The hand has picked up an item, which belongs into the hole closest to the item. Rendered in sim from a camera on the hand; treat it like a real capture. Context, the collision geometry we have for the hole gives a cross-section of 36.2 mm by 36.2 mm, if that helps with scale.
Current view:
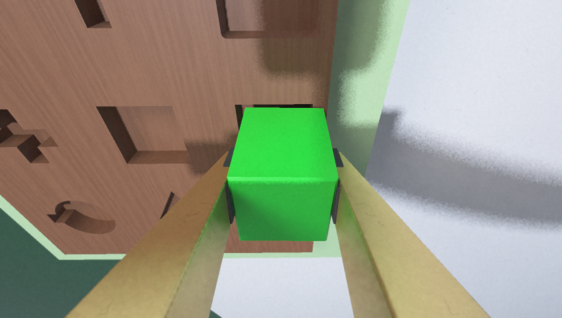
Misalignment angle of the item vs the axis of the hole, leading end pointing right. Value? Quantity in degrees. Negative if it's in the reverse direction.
+0.3

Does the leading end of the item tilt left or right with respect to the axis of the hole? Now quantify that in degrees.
0.3° right

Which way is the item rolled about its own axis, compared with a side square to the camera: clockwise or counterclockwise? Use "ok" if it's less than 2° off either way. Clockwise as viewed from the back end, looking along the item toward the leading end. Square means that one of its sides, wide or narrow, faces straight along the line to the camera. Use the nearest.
ok

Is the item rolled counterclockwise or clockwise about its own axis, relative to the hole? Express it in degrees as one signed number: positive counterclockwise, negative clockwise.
-0.9

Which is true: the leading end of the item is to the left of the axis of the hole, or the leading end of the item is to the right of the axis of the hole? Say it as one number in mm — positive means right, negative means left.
+4.7

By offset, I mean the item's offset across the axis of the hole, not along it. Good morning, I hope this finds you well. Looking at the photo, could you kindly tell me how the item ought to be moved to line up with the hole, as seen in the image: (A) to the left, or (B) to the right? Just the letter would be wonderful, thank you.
A

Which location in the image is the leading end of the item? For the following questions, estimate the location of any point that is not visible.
(284, 138)

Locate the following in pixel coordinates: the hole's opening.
(275, 136)

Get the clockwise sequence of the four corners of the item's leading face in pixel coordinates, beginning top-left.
(247, 108), (321, 108), (315, 164), (253, 163)

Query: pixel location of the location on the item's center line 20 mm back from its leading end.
(283, 164)

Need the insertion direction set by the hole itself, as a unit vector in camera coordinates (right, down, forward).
[-0.01, -0.64, 0.77]

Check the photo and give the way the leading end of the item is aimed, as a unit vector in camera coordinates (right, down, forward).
[0.00, -0.64, 0.77]

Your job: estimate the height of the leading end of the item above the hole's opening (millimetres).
2.2

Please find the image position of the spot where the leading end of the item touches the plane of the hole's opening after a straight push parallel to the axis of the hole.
(284, 136)
